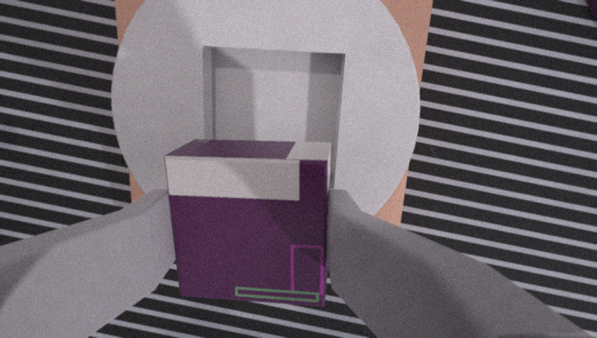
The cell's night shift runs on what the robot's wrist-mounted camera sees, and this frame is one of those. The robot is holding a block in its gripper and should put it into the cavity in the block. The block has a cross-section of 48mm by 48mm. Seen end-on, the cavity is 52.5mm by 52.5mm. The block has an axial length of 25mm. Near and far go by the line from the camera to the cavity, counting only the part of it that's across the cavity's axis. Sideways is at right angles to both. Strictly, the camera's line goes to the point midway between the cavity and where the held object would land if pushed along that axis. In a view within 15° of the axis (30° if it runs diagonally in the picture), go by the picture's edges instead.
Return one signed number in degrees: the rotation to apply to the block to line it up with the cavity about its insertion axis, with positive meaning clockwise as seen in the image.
3
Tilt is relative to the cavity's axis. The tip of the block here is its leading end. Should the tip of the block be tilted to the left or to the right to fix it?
The tip should be tilted to the left.
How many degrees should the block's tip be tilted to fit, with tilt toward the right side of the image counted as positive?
-5°
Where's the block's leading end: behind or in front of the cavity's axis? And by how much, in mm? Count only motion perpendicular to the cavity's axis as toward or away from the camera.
26.7 mm behind
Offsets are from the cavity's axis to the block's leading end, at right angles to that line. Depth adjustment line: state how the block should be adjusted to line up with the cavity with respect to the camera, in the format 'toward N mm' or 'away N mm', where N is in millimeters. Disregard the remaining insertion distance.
toward 26.7 mm
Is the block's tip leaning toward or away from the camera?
It's leaning toward the camera.
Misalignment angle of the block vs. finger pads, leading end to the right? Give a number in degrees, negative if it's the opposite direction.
7
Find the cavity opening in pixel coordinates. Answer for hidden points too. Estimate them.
[271, 121]
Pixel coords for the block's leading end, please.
[264, 203]
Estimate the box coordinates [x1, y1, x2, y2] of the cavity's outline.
[202, 45, 345, 189]
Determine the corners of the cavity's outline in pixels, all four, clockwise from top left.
[202, 45], [345, 53], [333, 189], [205, 181]
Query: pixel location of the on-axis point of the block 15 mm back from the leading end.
[254, 221]
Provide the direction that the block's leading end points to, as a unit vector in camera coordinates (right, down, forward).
[0.12, -0.29, 0.95]
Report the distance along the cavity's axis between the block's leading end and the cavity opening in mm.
Can't tell exactly from nearly end-on: about 6 to 21 mm. A look from the side would help.
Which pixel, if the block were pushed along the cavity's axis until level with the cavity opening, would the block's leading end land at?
[268, 190]
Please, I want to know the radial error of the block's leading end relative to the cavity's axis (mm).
28.3
